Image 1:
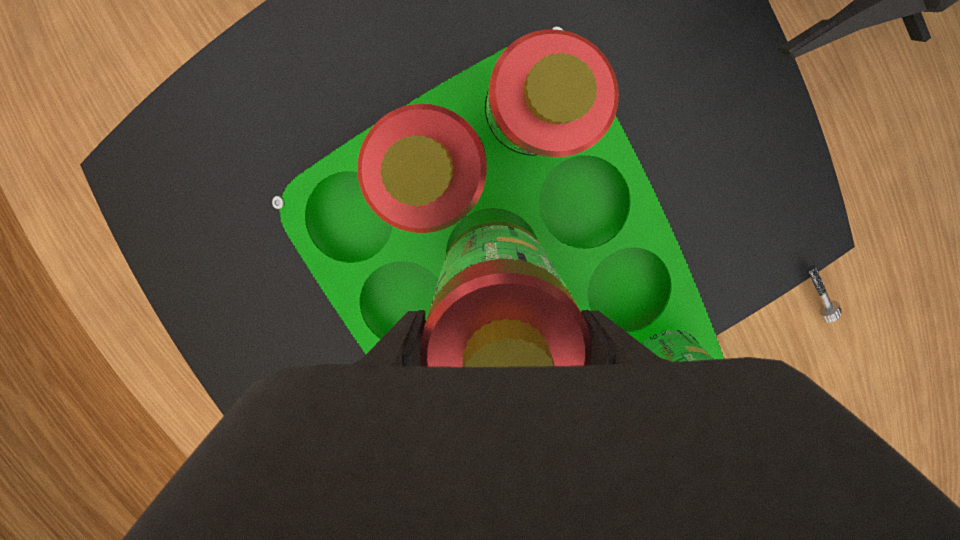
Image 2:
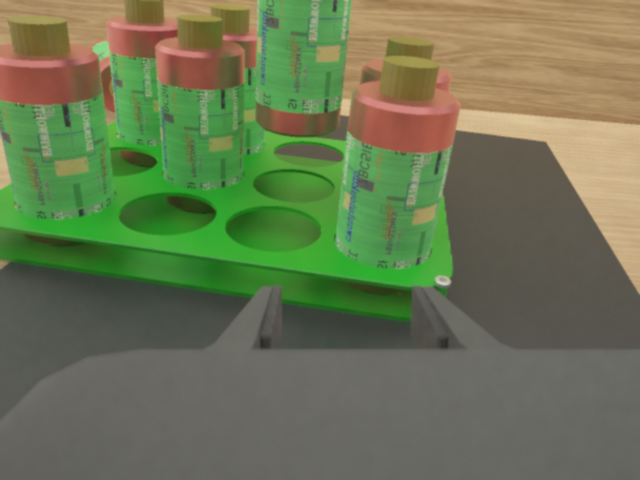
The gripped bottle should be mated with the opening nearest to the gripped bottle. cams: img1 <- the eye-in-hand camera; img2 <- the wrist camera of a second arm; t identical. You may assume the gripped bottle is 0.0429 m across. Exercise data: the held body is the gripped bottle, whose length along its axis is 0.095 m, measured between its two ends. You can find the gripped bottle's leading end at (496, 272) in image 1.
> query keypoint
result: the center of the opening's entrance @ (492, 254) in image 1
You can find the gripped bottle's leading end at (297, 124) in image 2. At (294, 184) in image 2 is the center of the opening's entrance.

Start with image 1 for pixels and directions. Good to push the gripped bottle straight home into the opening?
Yes. It's lined up and straight, so slide it straight in.
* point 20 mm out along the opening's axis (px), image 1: (494, 265)
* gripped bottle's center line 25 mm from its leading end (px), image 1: (498, 290)
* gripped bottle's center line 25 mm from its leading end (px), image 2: (300, 75)
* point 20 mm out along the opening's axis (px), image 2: (296, 149)
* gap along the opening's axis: 33.4 mm
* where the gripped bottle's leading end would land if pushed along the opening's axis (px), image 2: (293, 184)
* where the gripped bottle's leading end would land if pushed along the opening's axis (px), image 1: (493, 254)
